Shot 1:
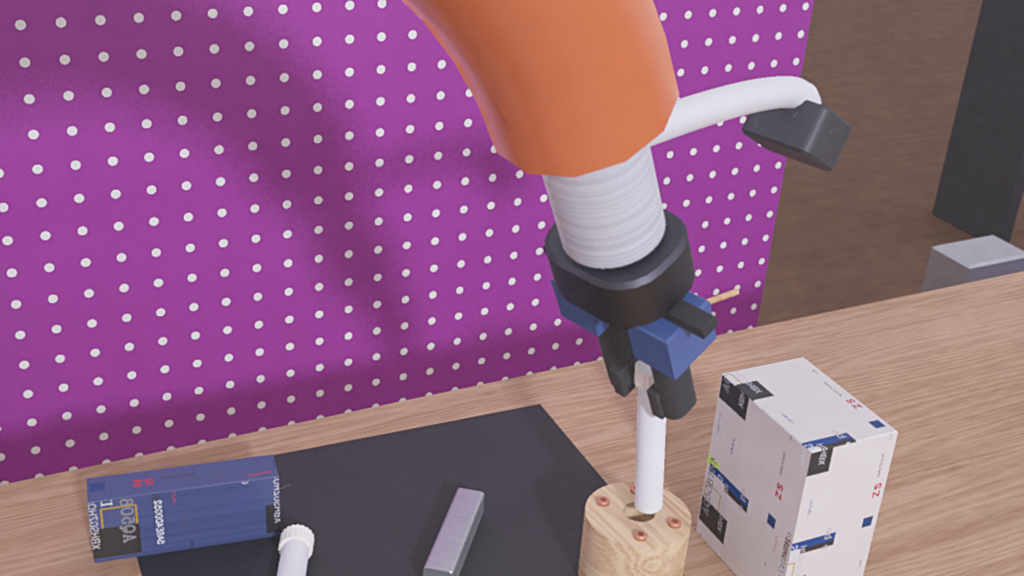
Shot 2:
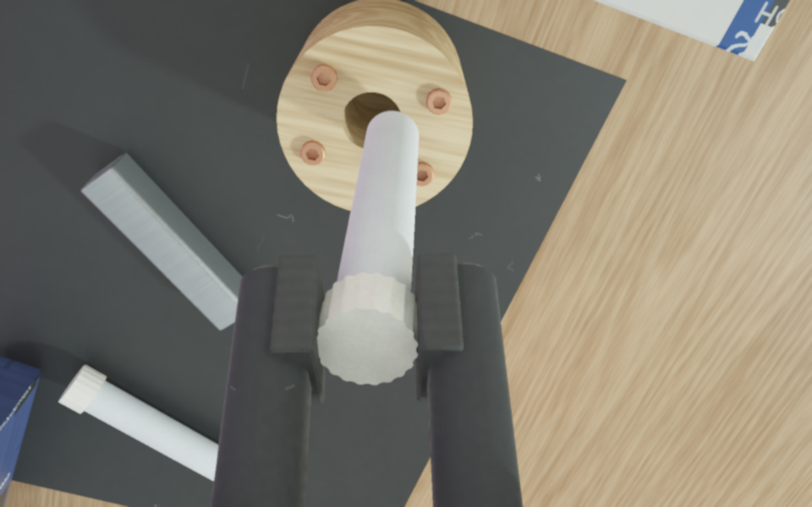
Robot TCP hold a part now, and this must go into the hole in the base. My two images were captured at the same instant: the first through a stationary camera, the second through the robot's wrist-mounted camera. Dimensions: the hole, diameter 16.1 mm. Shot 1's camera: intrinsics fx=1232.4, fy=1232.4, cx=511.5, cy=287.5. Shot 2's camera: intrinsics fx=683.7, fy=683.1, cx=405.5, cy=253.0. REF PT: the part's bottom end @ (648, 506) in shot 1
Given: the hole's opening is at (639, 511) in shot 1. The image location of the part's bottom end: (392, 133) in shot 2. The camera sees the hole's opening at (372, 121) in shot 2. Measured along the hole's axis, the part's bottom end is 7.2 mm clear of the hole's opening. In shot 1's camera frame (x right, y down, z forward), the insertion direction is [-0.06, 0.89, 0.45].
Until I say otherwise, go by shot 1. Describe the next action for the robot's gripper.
Tilt the part's back end 5° to the right and 3° away from the viewer, pivoting on its tip. Move the part 4.1 mm to the left and 3.9 mm away from the viewer. Then slide it straight in.
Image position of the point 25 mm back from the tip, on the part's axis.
(649, 464)
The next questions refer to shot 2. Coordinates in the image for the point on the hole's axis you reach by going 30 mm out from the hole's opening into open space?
(366, 165)
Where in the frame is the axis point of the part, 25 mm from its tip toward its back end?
(387, 180)
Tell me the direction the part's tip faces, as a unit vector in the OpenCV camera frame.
[0.04, -0.57, 0.82]
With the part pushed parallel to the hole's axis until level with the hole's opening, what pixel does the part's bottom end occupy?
(393, 124)
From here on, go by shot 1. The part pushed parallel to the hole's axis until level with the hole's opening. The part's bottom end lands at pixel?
(646, 517)
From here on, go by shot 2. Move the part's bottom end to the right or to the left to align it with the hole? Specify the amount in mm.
5.7 mm left
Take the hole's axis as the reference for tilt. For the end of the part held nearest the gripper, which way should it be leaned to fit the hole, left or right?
right
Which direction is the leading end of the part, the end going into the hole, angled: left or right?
right
